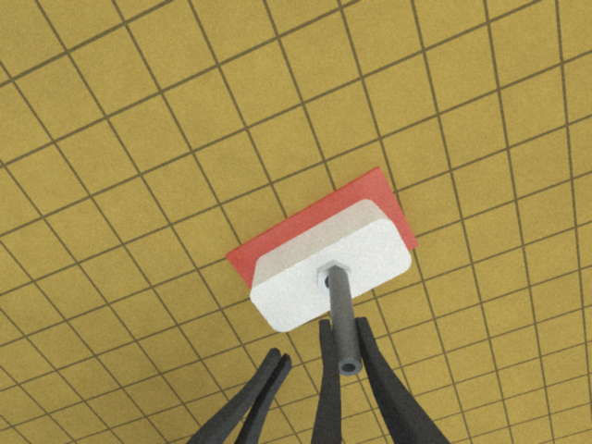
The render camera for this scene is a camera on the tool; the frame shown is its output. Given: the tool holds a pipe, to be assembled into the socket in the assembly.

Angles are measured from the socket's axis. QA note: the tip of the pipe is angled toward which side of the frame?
Right
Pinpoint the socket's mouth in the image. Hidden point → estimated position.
(334, 281)
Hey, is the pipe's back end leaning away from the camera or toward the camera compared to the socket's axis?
away
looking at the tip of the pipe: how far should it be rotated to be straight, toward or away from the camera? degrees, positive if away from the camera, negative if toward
+8°
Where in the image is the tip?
(338, 277)
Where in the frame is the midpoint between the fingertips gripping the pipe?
(342, 325)
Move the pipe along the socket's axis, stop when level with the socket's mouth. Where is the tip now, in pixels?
(337, 275)
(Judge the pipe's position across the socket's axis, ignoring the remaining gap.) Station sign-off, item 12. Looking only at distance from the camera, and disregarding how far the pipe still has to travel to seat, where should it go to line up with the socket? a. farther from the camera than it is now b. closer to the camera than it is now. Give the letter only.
a
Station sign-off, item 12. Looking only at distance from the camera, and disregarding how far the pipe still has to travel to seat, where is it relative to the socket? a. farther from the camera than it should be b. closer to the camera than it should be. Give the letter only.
b
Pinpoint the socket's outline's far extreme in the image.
(337, 290)
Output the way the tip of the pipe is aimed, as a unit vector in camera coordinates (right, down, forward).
[0.05, -0.50, 0.87]
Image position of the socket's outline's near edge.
(332, 273)
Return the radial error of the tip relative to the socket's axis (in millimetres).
3.7
